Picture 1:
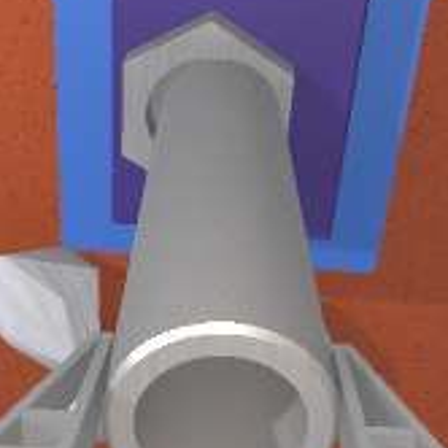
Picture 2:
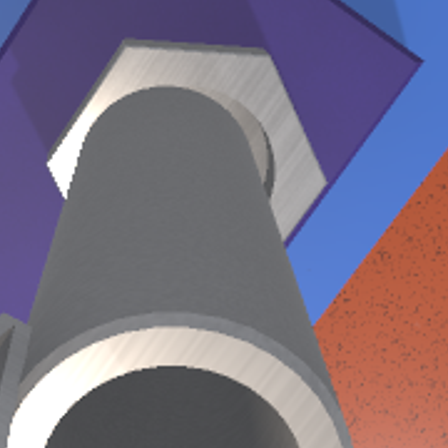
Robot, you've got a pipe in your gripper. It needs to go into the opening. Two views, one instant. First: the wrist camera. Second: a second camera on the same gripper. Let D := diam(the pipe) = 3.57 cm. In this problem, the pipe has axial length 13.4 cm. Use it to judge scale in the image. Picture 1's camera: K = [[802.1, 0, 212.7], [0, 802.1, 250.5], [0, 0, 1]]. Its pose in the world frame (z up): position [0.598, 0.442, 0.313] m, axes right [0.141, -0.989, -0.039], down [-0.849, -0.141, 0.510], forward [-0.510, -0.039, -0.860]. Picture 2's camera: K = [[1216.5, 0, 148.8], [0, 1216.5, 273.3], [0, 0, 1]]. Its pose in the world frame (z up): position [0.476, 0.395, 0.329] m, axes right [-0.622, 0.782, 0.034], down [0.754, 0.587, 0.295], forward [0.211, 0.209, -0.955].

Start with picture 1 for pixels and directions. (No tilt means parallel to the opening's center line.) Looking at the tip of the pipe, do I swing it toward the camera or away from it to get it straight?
Toward
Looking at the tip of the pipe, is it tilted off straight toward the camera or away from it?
Away
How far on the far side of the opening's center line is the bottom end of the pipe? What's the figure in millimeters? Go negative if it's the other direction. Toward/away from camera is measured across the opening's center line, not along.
-2.0
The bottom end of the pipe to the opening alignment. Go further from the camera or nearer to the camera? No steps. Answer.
Further
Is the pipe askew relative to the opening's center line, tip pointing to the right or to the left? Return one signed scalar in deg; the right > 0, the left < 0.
-2
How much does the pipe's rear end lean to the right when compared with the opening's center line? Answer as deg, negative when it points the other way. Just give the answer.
2
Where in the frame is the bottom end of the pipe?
[220, 118]
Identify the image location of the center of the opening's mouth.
[205, 117]
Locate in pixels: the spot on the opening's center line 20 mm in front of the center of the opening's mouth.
[202, 144]
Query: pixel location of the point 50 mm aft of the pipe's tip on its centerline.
[220, 190]
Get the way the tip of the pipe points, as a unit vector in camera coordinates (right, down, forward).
[0.01, -0.48, 0.87]
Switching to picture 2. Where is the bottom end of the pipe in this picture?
[165, 174]
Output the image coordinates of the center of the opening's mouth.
[187, 174]
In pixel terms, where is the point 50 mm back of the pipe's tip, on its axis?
[166, 245]
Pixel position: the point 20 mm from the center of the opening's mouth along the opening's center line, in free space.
[194, 197]
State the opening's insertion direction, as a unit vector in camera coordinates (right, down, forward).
[-0.03, -0.30, 0.95]
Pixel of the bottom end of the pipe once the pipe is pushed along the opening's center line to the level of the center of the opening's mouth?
[164, 169]
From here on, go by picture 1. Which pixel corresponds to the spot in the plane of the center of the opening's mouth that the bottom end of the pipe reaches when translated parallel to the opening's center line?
[220, 113]
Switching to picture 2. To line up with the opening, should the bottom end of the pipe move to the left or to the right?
Right
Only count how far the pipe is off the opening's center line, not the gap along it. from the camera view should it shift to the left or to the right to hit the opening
to the right
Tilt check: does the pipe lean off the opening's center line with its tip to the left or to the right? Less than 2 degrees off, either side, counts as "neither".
Right
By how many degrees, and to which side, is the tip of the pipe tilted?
2° to the right
